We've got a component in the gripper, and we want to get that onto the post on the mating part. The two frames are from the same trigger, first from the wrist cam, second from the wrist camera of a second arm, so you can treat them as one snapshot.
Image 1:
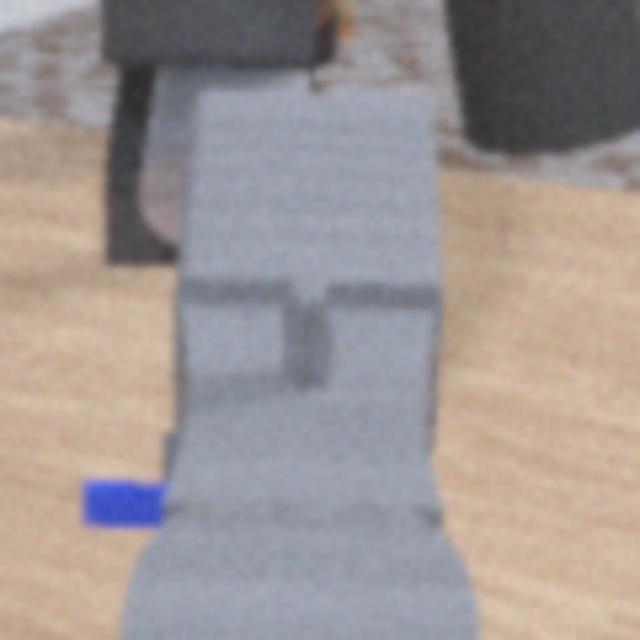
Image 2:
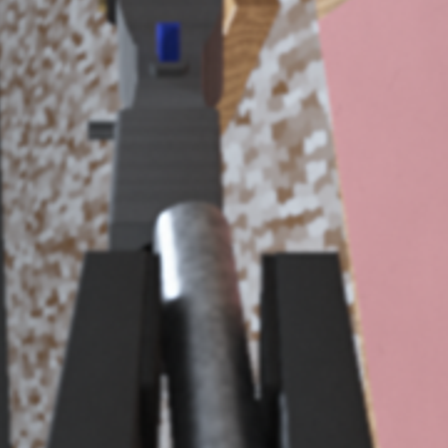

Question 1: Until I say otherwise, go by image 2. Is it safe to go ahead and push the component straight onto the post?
Not yet. Swing the component's back end 4° left, pivoting on its leading end. Move the component 3.3 mm right and 5.7 mm towards the camera. Then push it straight on.
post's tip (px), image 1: (222, 197)
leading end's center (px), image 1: (312, 172)
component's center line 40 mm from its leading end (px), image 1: (300, 582)
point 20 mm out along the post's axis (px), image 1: (207, 359)
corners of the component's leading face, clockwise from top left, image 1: (193, 86), (435, 93), (426, 256), (192, 249)
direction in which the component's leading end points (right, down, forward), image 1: [0.01, -0.47, 0.88]
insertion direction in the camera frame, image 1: [0.01, -0.40, 0.92]
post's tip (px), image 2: (192, 243)
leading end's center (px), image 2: (166, 280)
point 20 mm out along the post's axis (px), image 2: (179, 132)
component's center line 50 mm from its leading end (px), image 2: (170, 38)
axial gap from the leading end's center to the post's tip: 1.3 mm
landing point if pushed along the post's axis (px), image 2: (167, 288)
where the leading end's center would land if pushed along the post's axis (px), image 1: (312, 163)
